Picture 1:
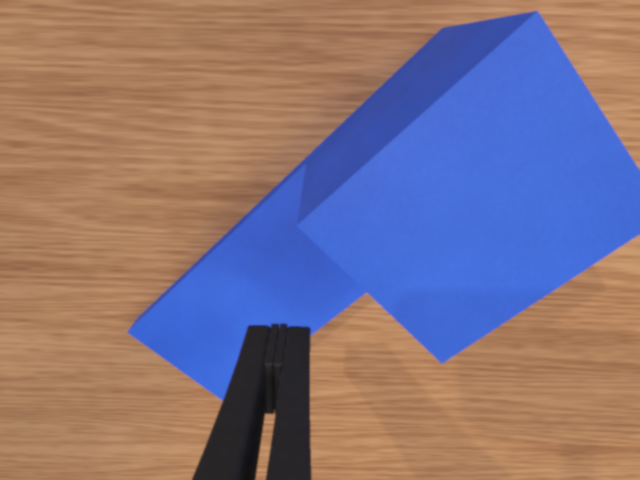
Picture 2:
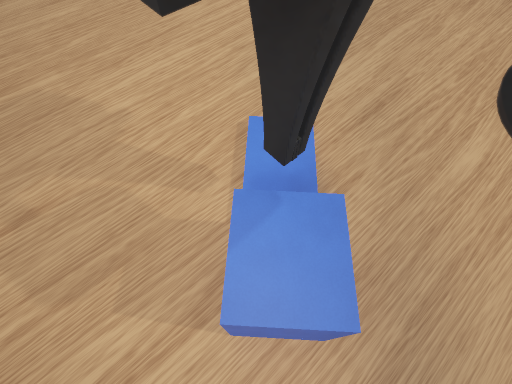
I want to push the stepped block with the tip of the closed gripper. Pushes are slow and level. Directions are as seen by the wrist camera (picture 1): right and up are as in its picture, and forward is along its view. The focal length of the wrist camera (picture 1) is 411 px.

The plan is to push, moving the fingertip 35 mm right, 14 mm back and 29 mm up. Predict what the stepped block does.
It slides along with almost no turn.
